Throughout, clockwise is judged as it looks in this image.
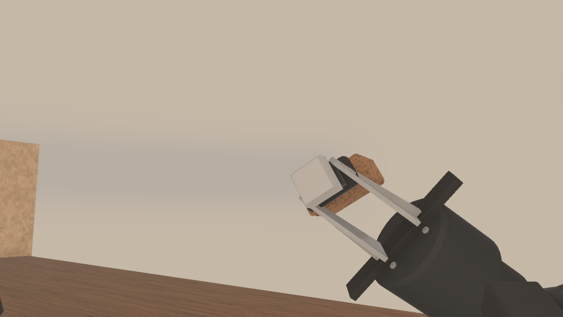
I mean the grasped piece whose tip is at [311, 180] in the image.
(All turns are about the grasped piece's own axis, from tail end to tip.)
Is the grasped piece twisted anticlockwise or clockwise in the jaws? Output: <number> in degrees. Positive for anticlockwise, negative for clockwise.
-18

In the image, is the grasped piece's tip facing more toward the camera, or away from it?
Toward

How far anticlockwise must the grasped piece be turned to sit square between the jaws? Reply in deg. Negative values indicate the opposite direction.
18
